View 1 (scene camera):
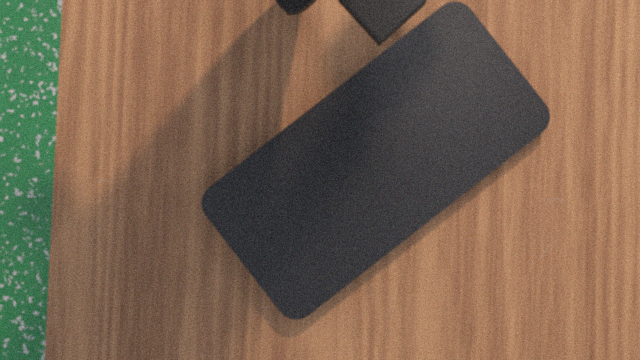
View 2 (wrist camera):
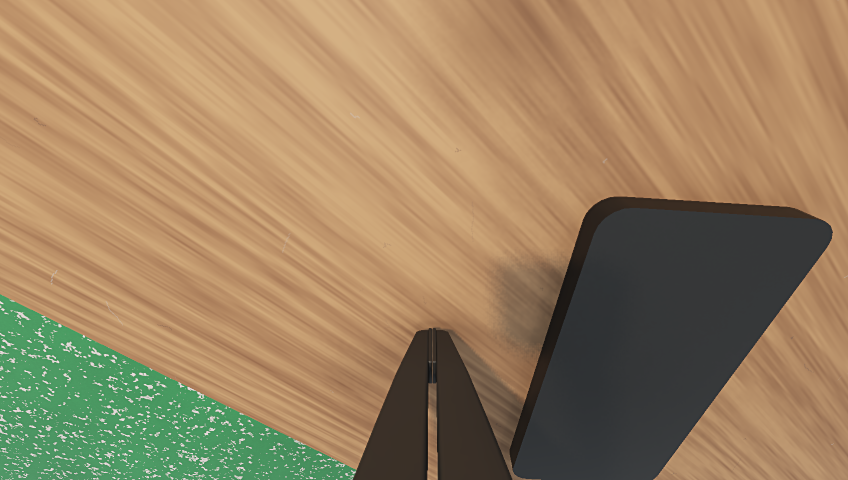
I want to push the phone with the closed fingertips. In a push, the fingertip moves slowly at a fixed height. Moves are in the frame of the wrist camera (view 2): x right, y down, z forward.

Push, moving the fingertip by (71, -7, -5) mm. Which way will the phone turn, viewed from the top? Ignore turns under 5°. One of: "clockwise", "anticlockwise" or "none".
clockwise
